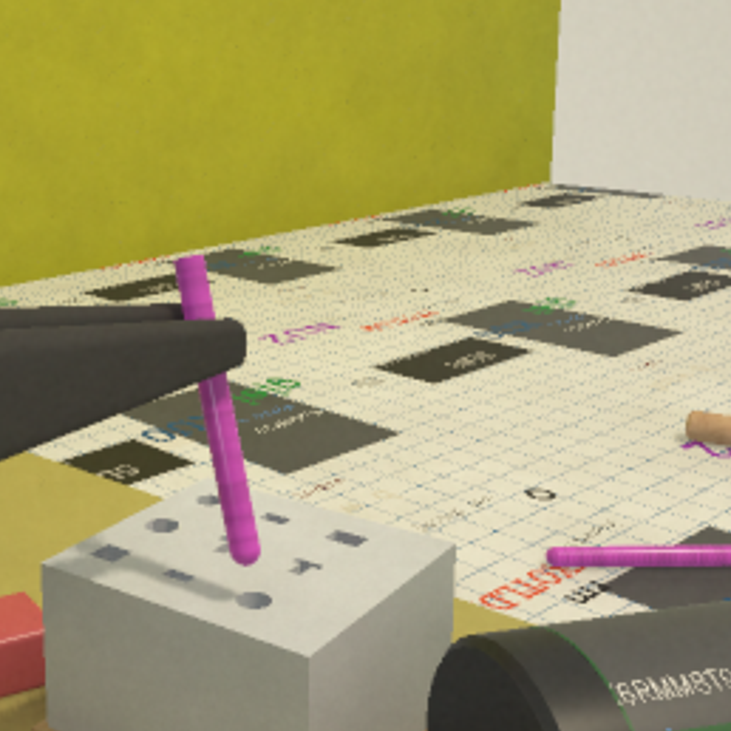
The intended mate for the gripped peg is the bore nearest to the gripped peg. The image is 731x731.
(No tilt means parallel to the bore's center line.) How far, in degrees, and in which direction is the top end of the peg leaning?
11.0° to the left

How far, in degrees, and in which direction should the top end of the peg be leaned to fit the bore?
11.0° to the right

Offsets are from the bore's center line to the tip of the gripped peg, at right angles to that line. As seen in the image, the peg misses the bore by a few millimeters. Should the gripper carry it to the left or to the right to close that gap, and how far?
To the right, 1 mm

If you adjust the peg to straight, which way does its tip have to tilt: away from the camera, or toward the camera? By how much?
Away from the camera, 16.1 degrees

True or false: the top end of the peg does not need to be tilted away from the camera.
True
